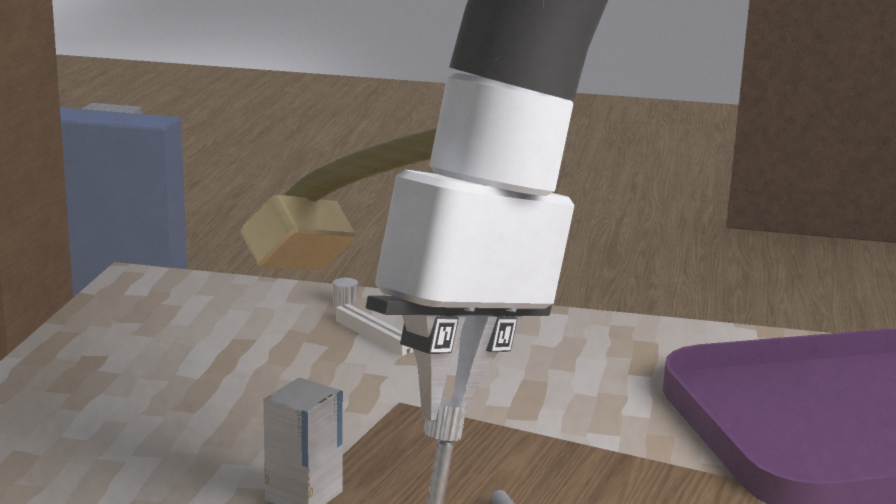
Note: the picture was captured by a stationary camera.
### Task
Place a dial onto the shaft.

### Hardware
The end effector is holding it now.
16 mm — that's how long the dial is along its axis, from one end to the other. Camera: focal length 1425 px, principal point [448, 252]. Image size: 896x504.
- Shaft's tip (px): [446, 440]
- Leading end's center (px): [442, 435]
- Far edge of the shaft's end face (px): [446, 439]
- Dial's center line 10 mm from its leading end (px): [446, 414]
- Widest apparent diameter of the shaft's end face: 12 px
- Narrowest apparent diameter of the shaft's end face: 3 px
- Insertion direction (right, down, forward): [-0.17, 0.98, 0.14]
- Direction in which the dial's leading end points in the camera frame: [-0.17, 0.98, 0.14]
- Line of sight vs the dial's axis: 74°
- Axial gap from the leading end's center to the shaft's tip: 2.1 mm
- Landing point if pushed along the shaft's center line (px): [441, 439]

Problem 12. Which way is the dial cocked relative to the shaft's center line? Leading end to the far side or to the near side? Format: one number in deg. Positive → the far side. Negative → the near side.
0

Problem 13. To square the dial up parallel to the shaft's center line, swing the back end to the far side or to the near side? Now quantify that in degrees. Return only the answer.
0°

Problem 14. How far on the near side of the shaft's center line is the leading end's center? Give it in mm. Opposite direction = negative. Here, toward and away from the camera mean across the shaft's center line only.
-1.3
